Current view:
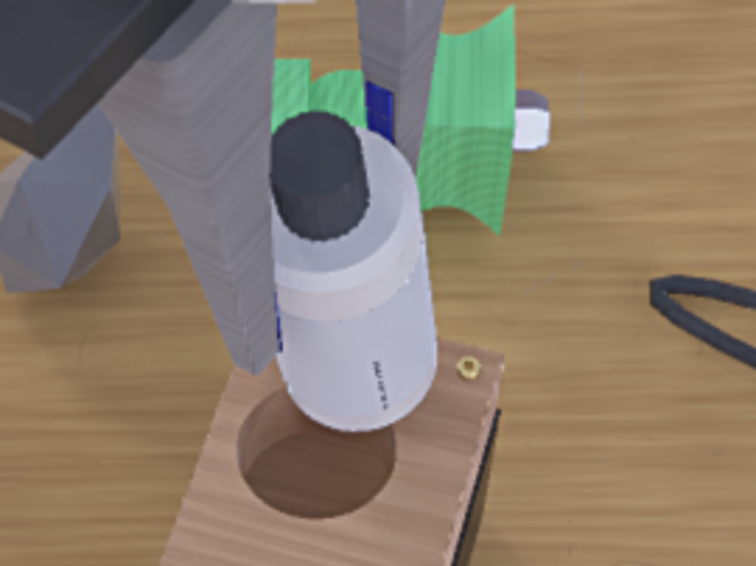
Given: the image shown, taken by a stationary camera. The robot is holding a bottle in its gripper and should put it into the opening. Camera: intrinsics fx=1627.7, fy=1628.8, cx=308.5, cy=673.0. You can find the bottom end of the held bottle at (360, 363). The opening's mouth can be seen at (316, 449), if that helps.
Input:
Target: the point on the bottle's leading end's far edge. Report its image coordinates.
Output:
(359, 303)
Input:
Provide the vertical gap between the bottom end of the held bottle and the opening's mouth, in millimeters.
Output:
6
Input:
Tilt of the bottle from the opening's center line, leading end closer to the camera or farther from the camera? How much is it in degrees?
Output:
10° farther
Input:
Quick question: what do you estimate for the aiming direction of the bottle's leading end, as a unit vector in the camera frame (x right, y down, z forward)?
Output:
[0.13, 0.25, 0.96]
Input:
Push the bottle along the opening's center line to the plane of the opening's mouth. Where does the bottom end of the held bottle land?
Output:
(359, 381)
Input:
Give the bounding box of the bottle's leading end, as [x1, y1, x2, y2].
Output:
[295, 303, 425, 424]
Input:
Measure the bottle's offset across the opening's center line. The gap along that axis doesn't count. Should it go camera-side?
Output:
Yes.
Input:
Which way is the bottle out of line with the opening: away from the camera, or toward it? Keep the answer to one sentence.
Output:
It is out of line away from the camera.
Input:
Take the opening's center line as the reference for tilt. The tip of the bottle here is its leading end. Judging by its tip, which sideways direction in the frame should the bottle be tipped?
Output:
Left
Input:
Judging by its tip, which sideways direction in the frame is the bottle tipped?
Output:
Right
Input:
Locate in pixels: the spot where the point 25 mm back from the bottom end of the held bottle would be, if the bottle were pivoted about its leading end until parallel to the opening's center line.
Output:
(363, 274)
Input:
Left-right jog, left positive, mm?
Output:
8 mm
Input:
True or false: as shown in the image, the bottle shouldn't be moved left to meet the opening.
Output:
False
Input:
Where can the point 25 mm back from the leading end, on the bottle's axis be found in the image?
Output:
(345, 297)
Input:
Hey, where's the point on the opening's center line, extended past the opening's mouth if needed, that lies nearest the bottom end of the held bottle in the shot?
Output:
(316, 431)
